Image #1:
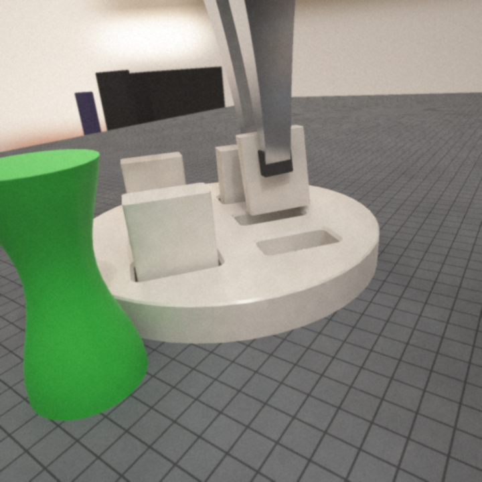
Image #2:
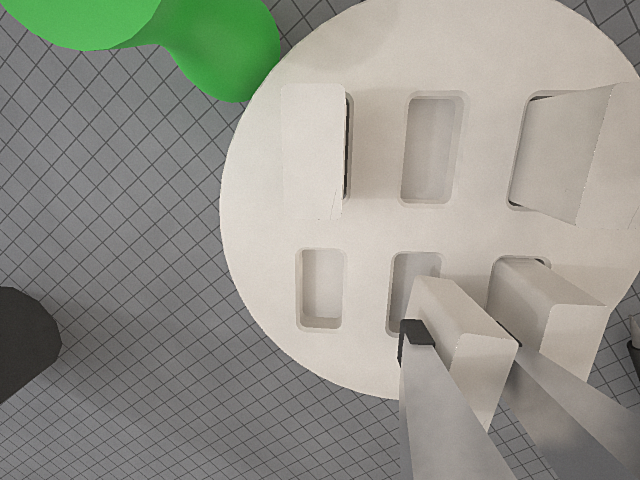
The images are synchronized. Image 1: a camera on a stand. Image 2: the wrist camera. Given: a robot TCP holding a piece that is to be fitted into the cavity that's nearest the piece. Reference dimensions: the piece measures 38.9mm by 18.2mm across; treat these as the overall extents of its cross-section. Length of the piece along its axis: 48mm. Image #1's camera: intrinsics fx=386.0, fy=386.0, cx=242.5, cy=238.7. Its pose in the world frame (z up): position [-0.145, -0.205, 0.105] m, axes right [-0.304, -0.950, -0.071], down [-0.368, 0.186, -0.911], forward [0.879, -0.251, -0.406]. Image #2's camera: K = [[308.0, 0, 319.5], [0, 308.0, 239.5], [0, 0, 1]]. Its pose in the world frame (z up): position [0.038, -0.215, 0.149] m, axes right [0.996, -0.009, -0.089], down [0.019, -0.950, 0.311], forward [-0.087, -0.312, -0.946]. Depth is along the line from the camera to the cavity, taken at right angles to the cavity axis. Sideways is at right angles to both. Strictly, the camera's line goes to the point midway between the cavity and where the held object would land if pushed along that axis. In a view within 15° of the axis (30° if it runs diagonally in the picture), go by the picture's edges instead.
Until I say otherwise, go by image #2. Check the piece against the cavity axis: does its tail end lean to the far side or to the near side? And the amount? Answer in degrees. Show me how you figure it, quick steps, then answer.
Leading end at (425, 316)
30 mm back along its center line: (450, 356)
If it were straight, that would be at (443, 360)
The difference has a component of 1.8 px to the near side
At about 2.28 px/mm, that's 1.8 / 2.28 = 0.8 mm
Its tail end leans asin(0.8 / 30) = 2° that way, so its leading end points to the far side
So: 2° to the near side

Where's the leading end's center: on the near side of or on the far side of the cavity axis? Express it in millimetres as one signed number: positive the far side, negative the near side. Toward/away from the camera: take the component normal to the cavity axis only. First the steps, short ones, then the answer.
Image #2: leading end at (425, 316), cavity at (414, 297)
Image #1: leading end at (278, 206), cavity at (268, 214)
Let g be the gap along the axis, d the offset away from image #2's camera, and s the offset to the right in image #2
s ≈ 1.0 mm
In image #2 it looks 9.5 mm out along the axis: 0.51 g + 0.86 d - 0.01 s = 9.5
In image #1 it looks 4.6 mm out along the axis: 0.94 g + 0.25 d + 0.25 s = 4.6
Solving: g = 2.0 mm, d = 9.9 mm
So: 9.9

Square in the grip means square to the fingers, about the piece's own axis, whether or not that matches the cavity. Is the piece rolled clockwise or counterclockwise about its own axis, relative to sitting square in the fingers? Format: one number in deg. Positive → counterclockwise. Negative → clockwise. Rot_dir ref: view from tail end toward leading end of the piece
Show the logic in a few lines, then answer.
Across its leading end, its midline runs from (405, 313) to (444, 319)
Square in the fingers, that would run from (405, 315) to (444, 316)
So it's rolled about 8° clockwise
So: -8

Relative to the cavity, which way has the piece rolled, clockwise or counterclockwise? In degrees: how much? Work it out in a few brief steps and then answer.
Across its leading end, its midline runs from (405, 313) to (444, 319)
Matched to the cavity, that would run from (405, 315) to (444, 316)
So it's rolled about 8° clockwise
So: 8° clockwise

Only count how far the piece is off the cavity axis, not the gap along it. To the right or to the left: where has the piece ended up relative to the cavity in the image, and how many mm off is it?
To the right, 1.0 mm

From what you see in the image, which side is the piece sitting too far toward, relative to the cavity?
The right
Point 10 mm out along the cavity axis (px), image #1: (268, 198)
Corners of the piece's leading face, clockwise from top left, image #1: (246, 208), (303, 197), (311, 204), (250, 216)
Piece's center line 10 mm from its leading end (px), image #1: (276, 191)
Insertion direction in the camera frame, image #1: [0.07, 0.91, 0.41]
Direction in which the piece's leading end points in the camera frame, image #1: [0.15, 0.92, 0.36]
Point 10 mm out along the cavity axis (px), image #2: (419, 308)
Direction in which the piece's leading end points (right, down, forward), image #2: [0.02, -0.25, 0.97]
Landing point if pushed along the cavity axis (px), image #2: (424, 313)
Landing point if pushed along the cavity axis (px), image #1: (278, 209)

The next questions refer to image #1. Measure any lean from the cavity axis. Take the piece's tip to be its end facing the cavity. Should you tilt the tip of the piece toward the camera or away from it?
away

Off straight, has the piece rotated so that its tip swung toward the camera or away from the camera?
Toward the camera
